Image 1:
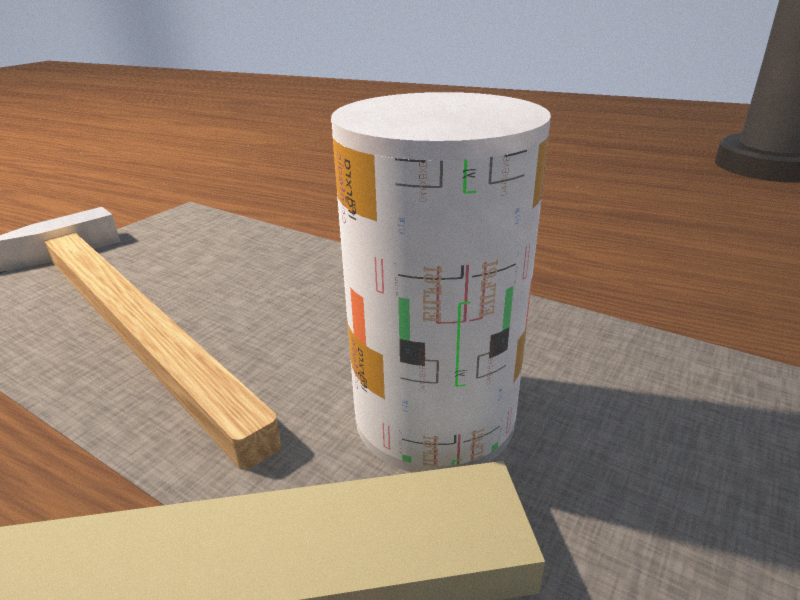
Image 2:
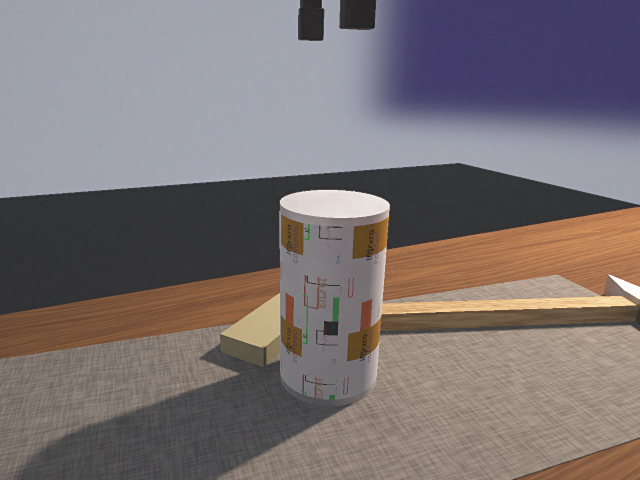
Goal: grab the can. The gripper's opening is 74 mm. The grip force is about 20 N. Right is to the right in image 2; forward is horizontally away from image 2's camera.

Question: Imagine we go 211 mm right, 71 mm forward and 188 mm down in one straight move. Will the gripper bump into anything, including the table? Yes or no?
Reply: No
